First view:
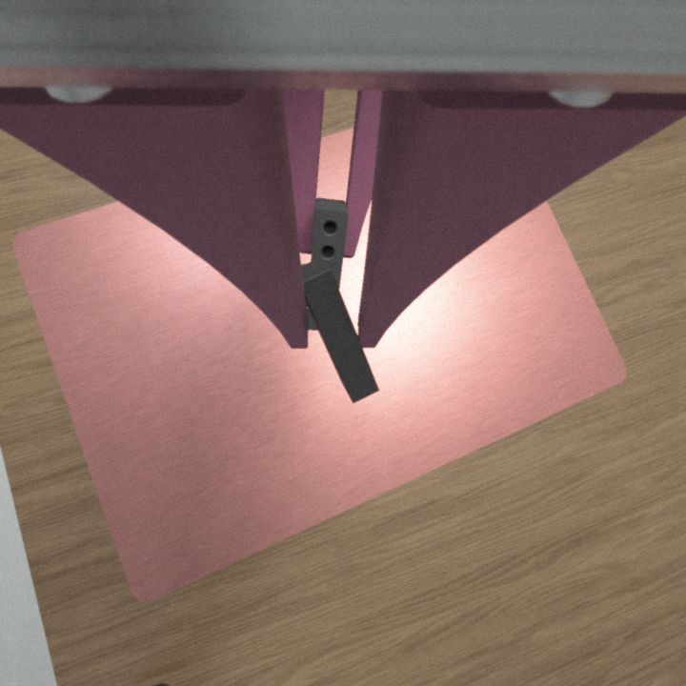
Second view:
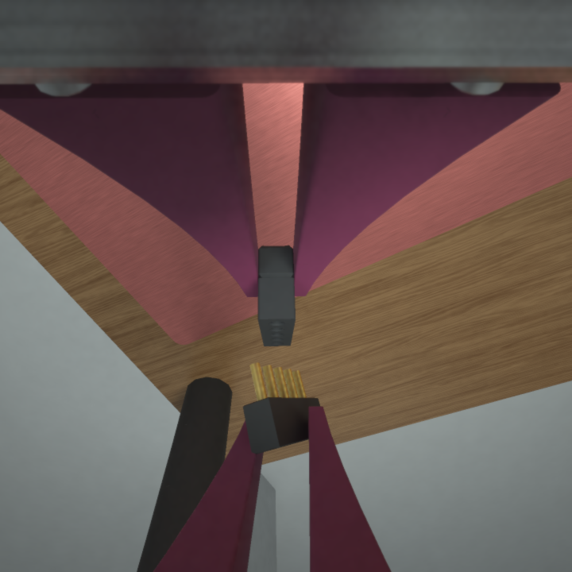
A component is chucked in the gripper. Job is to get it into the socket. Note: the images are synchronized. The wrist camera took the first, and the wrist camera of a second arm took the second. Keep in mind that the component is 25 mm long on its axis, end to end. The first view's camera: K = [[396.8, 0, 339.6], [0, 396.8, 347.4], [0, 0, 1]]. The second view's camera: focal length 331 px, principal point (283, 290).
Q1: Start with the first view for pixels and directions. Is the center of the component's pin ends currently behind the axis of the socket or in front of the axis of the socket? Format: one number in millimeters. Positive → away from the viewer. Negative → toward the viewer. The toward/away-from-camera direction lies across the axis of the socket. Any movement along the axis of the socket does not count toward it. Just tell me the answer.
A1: 9.1
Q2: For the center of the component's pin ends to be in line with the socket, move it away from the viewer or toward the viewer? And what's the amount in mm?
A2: toward, 9.1 mm
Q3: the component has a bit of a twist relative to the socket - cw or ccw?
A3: ccw
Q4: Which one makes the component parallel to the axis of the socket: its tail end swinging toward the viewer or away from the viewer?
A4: away
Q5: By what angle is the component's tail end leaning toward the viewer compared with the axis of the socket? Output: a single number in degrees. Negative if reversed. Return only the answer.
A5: 5
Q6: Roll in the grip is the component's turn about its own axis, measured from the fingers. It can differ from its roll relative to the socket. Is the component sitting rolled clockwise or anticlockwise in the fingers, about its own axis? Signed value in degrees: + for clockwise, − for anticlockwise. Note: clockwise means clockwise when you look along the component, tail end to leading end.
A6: -22
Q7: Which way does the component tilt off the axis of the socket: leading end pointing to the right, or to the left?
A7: left
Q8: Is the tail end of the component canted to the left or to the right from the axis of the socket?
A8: right
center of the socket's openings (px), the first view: (325, 275)
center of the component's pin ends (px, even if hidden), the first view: (322, 312)
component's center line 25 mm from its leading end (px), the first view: (343, 342)
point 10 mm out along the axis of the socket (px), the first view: (325, 285)
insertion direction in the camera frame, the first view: [-0.03, -0.49, 0.87]
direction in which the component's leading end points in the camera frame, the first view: [-0.26, -0.41, 0.87]
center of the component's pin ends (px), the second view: (277, 368)
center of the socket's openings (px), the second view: (277, 335)
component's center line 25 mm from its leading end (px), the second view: (295, 442)
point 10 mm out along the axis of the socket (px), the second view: (277, 364)
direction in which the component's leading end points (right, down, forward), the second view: [-0.25, -0.88, 0.42]
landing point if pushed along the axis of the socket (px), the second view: (277, 340)
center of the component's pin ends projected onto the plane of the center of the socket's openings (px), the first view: (323, 300)
